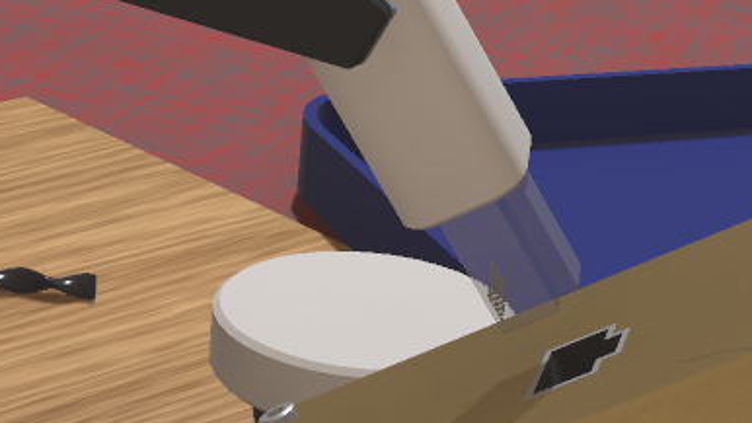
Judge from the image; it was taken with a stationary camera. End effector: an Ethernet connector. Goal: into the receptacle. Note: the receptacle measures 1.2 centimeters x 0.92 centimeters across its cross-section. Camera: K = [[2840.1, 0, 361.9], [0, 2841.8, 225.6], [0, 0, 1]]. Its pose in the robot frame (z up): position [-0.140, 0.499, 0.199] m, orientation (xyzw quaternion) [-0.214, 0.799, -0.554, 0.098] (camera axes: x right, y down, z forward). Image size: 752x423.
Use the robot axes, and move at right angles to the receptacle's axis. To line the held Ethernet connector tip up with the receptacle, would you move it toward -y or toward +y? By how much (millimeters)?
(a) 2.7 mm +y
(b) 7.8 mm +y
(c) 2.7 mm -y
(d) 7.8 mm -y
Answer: a

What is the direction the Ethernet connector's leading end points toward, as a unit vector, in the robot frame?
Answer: [-0.46, -0.30, -0.84]

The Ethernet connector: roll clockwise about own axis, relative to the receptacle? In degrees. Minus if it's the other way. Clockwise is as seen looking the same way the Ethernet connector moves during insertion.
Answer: -2

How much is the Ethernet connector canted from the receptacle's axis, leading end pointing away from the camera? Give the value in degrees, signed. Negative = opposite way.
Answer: 10

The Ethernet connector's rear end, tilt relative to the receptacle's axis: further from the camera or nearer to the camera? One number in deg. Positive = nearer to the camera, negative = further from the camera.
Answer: 10

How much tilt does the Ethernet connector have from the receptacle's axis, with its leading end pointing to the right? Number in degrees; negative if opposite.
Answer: 2

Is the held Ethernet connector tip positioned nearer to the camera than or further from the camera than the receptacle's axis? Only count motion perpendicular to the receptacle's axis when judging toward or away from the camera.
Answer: further

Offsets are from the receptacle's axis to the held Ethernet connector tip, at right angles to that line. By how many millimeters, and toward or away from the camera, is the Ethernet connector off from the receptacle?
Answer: 3.3 mm away from the camera.

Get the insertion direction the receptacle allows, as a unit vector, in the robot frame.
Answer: [-0.53, -0.12, -0.84]

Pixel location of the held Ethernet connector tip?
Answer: (534,296)

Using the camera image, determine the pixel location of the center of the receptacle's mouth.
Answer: (571,361)

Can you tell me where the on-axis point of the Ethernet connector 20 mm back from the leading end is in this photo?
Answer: (448,145)

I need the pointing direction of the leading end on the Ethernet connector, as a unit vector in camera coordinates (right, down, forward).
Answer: [0.47, 0.80, 0.38]

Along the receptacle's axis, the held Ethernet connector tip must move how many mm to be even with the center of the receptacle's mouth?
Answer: 7.4 mm

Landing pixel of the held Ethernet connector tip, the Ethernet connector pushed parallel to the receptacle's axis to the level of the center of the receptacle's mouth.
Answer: (565,355)
